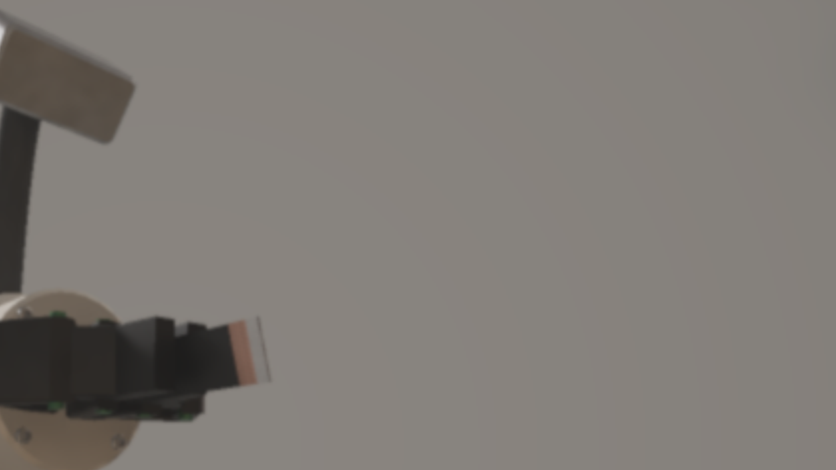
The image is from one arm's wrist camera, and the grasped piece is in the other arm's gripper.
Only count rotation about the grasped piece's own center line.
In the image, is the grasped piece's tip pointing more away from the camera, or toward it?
Toward

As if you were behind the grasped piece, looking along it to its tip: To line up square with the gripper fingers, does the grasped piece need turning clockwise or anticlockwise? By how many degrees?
15° anticlockwise

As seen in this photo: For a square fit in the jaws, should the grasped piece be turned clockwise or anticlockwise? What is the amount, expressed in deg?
15° clockwise
